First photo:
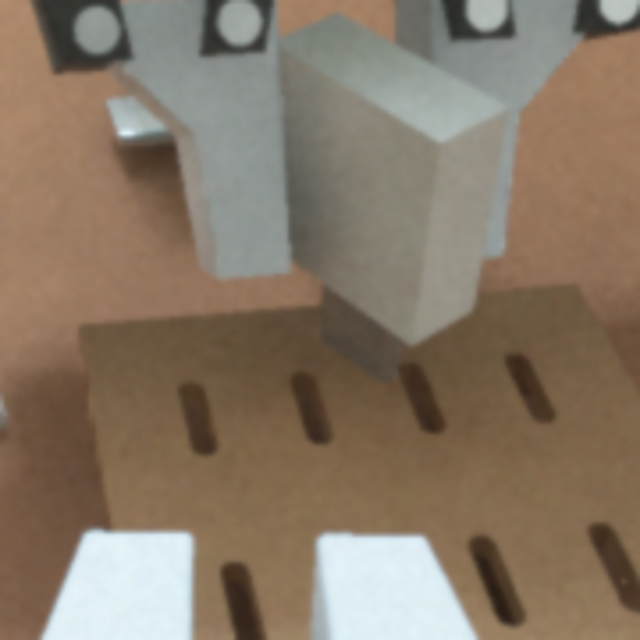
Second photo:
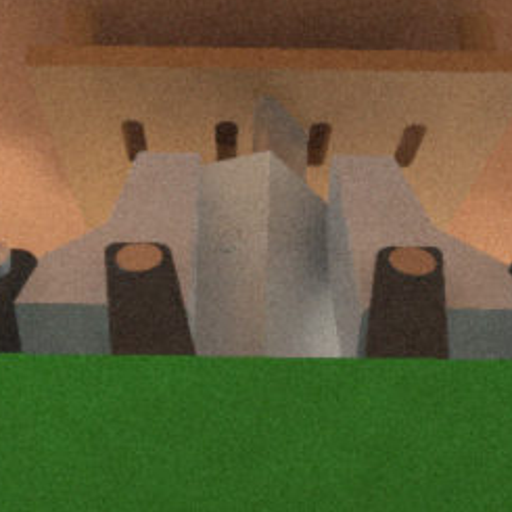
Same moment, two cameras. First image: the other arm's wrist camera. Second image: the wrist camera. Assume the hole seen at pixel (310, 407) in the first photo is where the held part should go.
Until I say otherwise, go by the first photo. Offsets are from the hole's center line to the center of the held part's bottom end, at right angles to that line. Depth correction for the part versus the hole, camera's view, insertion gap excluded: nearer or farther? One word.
nearer

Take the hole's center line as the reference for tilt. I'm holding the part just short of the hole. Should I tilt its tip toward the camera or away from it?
Toward the camera.

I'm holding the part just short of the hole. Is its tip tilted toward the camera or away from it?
Away from the camera.

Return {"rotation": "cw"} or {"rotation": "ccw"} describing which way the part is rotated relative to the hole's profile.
{"rotation": "ccw"}

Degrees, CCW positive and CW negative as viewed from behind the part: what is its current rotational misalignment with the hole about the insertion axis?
30.1°

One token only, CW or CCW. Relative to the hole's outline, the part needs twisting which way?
CW

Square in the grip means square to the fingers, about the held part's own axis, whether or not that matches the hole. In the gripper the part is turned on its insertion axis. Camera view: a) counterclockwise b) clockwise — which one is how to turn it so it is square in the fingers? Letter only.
b

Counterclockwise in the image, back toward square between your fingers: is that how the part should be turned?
No

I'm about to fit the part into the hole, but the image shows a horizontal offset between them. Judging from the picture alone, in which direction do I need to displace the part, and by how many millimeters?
Left, 5.0 mm.

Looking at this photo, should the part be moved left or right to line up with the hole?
It should be moved left.

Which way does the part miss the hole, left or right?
right
